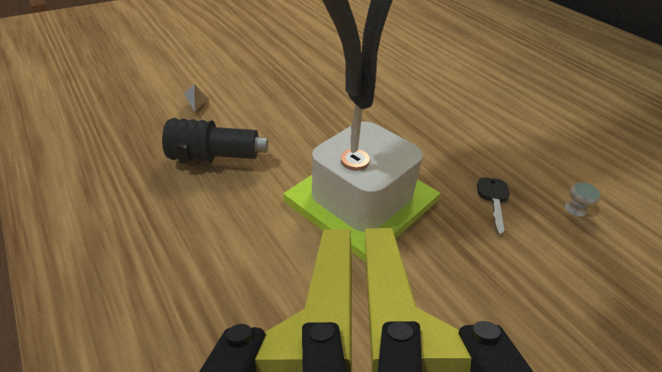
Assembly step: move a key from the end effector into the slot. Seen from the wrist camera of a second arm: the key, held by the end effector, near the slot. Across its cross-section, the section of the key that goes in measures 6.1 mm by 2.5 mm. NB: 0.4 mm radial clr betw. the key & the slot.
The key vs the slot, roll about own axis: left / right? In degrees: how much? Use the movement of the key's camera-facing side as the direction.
Unclear from this view: probably between 25 deg left and 13 deg right. A closer look or another angle would help.
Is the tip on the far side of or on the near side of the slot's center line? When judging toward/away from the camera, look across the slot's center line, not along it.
Near side
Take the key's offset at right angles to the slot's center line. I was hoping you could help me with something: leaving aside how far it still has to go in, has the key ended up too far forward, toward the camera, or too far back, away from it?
forward
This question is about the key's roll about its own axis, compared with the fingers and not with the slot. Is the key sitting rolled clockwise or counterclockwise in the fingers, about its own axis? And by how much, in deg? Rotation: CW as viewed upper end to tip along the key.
Unclear from this view: somewhere between 30 deg clockwise and 8 deg counterclockwise. I'd look again from closer, or from another side.
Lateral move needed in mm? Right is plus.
1.6 mm
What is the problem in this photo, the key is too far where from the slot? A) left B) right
A
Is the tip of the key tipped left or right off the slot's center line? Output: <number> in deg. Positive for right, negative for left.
0
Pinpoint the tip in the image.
(353, 151)
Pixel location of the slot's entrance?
(355, 157)
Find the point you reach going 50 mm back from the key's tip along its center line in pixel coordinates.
(360, 75)
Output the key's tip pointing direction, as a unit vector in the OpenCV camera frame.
[-0.05, 0.73, 0.68]
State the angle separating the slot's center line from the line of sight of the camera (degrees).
51 deg
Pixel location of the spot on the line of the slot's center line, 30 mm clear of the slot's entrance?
(359, 117)
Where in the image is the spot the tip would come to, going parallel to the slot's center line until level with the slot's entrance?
(351, 167)
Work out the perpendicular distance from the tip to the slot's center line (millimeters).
9.7 mm
